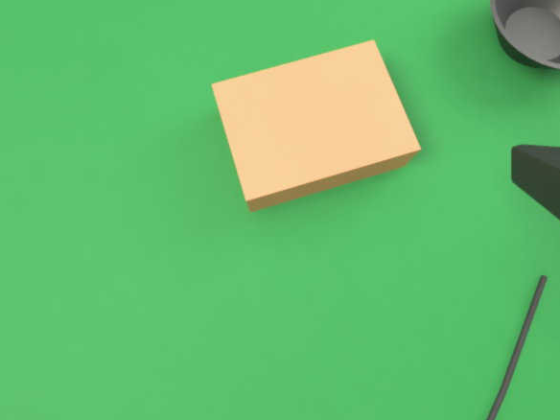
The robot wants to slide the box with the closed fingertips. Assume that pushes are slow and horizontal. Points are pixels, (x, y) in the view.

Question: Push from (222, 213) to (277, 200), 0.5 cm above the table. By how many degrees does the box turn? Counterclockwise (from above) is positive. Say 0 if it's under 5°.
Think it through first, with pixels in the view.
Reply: In the view, it goes mostly right.
The center of mass is at (311, 126). Projected to the push's height, it's at (310, 133).
The push's line passes below the center of mass.
Pushing right, below the center of mass, turns it counterclockwise.
Answer: 14
